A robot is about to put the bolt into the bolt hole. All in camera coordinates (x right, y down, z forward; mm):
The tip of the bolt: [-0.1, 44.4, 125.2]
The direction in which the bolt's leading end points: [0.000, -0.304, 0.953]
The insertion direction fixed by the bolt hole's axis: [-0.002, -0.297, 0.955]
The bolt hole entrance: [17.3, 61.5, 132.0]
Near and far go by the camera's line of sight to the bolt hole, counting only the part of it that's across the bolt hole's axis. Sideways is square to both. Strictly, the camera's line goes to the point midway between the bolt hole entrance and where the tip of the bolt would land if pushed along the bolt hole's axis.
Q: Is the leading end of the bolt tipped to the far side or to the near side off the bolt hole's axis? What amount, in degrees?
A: 0°
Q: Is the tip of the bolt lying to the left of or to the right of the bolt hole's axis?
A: left
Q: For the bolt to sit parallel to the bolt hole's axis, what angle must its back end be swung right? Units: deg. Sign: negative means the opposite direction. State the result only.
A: 0
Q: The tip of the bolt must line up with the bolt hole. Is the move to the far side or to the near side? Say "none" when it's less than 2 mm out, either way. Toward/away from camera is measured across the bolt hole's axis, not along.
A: far side
